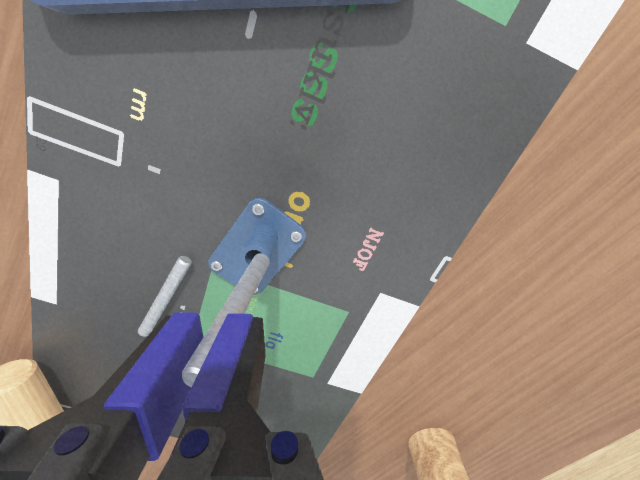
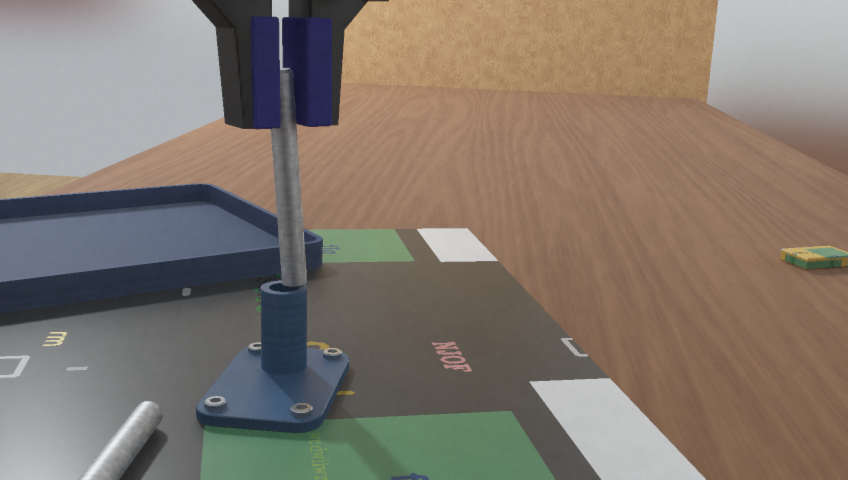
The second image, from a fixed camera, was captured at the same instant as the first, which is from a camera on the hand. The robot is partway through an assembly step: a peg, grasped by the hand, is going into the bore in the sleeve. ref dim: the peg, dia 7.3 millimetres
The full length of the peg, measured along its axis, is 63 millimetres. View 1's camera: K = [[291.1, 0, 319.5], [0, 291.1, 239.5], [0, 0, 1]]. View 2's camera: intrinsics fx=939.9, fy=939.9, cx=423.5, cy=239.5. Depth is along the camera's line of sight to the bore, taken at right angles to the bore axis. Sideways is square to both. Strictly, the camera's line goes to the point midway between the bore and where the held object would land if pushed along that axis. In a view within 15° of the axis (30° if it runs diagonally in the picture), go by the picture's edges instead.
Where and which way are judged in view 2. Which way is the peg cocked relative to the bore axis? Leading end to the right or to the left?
right

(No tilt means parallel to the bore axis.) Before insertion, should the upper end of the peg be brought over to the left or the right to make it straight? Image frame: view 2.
right

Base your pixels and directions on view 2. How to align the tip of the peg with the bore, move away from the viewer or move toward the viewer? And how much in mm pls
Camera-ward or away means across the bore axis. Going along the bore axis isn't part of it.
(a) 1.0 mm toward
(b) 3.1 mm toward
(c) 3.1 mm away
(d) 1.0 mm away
a

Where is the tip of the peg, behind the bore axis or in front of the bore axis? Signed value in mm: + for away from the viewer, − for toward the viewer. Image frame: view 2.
1.0

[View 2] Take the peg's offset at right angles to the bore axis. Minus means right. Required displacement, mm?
3.1 mm

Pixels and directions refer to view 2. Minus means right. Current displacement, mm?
-3.1 mm

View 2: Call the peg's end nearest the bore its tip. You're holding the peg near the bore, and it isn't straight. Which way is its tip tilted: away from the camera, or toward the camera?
away

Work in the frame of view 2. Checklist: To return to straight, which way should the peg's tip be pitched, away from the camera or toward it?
The tip should be pitched 2° toward the camera.
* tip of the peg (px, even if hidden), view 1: (262, 259)
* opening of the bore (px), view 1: (254, 258)
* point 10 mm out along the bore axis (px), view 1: (249, 270)
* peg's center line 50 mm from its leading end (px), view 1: (215, 341)
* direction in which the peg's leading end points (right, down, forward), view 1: [0.09, -0.42, 0.90]
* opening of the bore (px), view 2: (284, 287)
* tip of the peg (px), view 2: (294, 285)
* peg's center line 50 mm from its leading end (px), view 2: (282, 117)
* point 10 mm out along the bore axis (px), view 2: (284, 254)
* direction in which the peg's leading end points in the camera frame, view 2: [0.03, 0.96, 0.29]
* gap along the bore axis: 0.4 mm
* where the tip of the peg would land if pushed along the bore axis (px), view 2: (294, 286)
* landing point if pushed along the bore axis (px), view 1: (262, 259)

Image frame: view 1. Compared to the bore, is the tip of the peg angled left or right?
Right.

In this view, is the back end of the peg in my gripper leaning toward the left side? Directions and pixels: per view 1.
Yes
